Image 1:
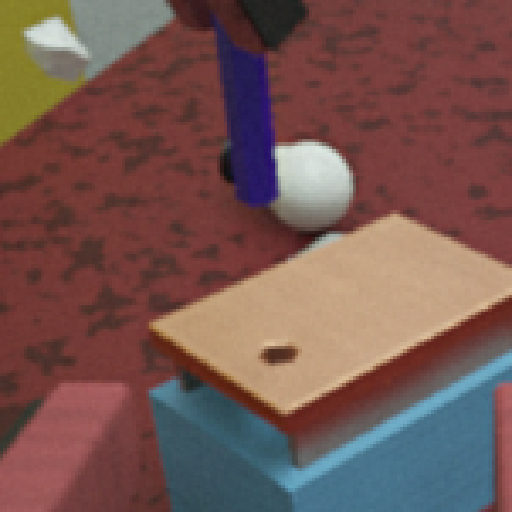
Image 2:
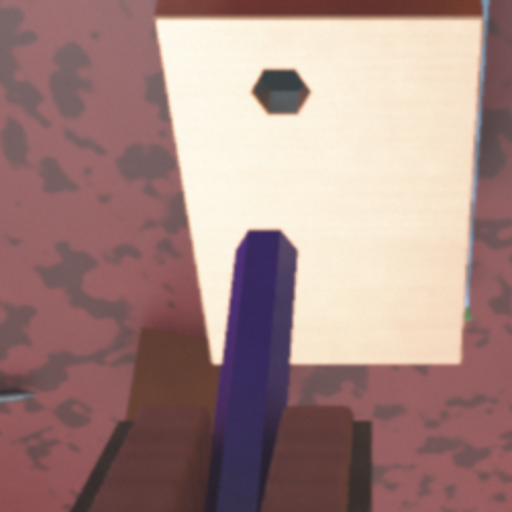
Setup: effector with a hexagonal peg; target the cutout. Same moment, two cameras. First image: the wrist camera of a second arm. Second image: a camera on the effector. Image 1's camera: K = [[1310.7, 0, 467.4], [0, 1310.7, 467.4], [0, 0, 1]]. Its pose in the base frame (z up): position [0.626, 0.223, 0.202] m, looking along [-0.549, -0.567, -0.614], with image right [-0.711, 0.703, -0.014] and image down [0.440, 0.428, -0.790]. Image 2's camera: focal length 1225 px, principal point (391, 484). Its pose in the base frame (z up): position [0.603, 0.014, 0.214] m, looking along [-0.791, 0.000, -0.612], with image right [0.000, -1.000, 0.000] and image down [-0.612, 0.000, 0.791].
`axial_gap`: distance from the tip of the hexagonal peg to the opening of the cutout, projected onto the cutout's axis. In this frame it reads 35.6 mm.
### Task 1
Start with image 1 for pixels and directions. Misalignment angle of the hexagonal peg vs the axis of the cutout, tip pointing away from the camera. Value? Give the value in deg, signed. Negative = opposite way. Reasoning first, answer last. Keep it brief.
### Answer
If it were straight, the hexagonal peg would be seen about 64° from end-on
It's seen about 64° from end-on
Its back end leans 64 - 64 = 0°
Final answer: 0
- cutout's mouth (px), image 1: (278, 353)
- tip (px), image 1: (258, 196)
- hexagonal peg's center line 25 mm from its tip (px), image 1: (243, 69)
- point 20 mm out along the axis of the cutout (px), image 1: (268, 268)
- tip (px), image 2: (266, 250)
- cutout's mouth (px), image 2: (281, 92)
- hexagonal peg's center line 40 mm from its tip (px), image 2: (243, 488)
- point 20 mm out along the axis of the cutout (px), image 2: (273, 176)
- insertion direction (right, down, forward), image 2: [0.00, -0.79, 0.61]
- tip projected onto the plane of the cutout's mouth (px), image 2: (281, 91)
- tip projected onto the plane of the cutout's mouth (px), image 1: (277, 353)

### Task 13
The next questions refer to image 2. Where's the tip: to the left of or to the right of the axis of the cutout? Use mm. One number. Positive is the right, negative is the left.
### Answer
0.0
